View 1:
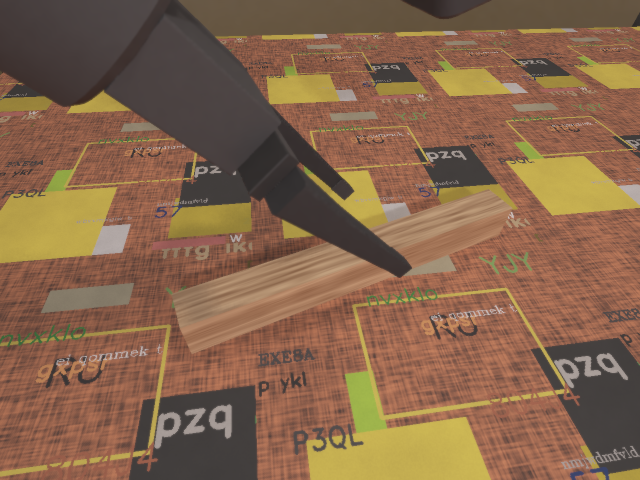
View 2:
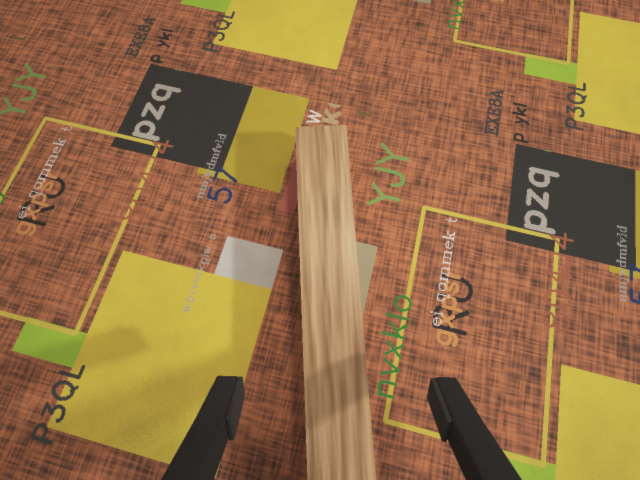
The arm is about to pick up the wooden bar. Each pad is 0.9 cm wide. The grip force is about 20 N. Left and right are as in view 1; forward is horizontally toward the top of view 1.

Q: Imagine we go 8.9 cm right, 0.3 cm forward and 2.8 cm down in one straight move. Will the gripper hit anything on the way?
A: Yes.
